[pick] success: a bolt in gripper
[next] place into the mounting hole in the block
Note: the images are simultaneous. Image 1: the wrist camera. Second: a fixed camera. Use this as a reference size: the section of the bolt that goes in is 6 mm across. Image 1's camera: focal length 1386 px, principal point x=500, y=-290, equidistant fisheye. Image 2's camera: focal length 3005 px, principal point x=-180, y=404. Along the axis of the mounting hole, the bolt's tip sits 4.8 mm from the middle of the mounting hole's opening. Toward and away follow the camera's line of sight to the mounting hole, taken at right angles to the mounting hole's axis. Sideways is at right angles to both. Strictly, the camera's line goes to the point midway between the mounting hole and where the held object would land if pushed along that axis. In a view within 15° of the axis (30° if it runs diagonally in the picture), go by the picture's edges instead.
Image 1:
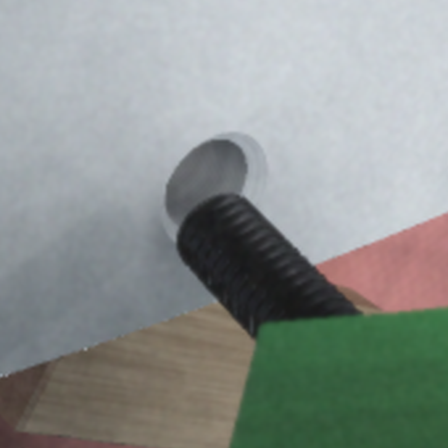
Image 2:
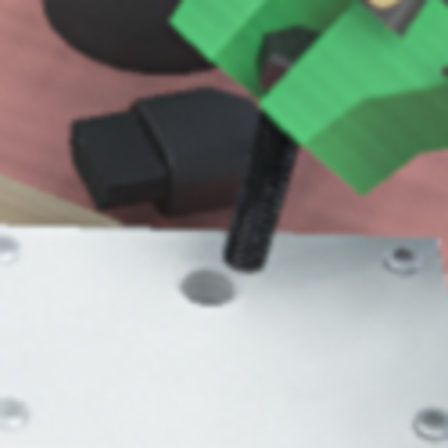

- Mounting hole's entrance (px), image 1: x=215, y=191
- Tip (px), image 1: x=213, y=228
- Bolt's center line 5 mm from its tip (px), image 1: x=254, y=272
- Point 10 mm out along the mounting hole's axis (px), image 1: x=310, y=261
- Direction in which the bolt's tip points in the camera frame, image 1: [-0.65, -0.29, 0.71]
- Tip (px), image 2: x=243, y=260
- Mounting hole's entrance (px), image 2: x=208, y=282
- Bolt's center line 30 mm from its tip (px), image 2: x=298, y=66
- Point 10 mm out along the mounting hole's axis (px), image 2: x=217, y=224
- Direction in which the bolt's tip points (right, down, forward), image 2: [-0.13, 0.74, 0.66]
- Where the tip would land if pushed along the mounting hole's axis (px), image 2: x=238, y=287
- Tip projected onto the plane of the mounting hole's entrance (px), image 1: x=170, y=195
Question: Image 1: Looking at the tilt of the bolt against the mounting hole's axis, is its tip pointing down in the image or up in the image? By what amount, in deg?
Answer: Up, 7°
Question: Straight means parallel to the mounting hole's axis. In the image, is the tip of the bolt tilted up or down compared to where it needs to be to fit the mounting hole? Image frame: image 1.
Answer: up
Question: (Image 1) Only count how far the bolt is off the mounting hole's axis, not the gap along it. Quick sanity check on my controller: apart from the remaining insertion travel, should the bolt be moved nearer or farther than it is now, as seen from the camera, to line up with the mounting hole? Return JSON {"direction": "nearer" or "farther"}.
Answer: {"direction": "farther"}
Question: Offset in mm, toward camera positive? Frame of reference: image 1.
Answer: 3 mm
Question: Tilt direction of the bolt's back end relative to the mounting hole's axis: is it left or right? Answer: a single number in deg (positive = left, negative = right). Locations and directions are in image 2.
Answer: -5
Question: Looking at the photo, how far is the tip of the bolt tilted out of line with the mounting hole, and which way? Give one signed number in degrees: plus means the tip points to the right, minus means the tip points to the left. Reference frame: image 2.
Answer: -5°
